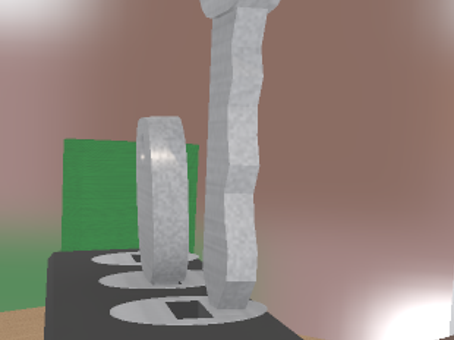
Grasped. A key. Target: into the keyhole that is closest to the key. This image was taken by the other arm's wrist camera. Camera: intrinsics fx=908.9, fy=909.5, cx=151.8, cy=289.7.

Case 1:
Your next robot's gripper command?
Swing the key's rear end 3.4 degrees to the left, pivoting on its tip. Turn it 5.4 degrees clockwise, as seen from its rear end. Move the key 0.0037 m to the left. Then slide it straight in.

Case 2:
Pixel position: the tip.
[227, 306]

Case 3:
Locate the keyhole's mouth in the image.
[188, 309]

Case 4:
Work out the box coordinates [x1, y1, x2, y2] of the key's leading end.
[209, 303, 245, 308]

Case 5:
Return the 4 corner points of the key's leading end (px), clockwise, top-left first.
[209, 304], [237, 303], [245, 308], [217, 308]

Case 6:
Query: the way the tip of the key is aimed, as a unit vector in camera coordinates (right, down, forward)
[-0.03, 0.99, 0.15]

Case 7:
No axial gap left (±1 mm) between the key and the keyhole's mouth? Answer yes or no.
yes

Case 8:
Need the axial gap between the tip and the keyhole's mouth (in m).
0.0002

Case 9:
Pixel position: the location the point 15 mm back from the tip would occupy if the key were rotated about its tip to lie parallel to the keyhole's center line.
[224, 146]

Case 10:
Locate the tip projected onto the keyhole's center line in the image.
[188, 307]

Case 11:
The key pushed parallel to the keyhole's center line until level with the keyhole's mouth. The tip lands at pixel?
[227, 308]
